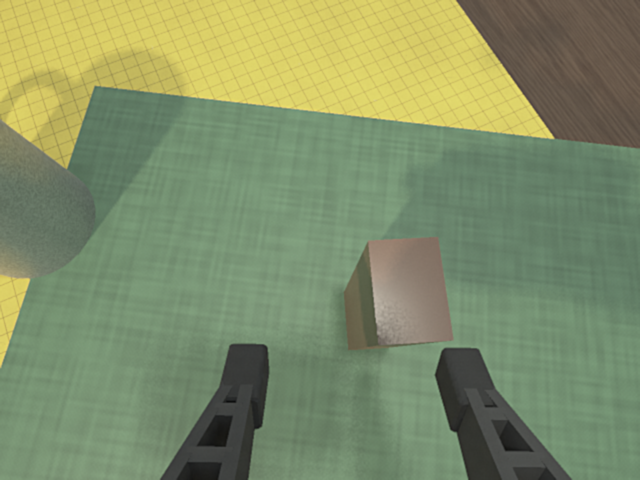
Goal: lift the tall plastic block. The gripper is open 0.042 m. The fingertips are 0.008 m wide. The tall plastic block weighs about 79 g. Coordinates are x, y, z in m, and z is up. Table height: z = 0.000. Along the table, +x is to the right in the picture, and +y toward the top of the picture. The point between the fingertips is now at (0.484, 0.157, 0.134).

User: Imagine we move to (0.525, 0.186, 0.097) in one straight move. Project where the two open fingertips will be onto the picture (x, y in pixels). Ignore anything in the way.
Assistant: (398, 273) and (514, 275)

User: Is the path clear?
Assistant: No.

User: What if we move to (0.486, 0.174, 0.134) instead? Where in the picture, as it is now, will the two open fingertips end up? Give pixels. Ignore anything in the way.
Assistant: (278, 291) and (439, 294)

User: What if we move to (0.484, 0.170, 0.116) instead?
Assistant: (277, 313) and (415, 315)

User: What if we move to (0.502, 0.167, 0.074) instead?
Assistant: (332, 333) and (436, 335)

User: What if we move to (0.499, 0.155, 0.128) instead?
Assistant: (329, 367) and (488, 370)

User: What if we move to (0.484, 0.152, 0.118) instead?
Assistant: (274, 377) and (422, 380)

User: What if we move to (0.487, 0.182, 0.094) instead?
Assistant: (292, 286) and (407, 288)

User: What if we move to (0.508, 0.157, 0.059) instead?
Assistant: (344, 357) and (442, 359)

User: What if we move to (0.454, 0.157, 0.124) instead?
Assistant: (161, 358) and (317, 361)
